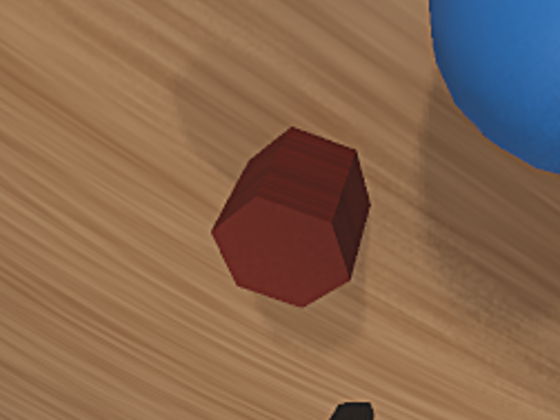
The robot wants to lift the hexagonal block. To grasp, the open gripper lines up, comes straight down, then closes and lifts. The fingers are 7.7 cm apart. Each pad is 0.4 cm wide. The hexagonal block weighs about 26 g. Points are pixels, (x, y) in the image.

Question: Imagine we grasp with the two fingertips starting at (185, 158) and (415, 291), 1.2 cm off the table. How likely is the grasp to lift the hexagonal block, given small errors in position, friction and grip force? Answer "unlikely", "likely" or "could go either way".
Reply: likely
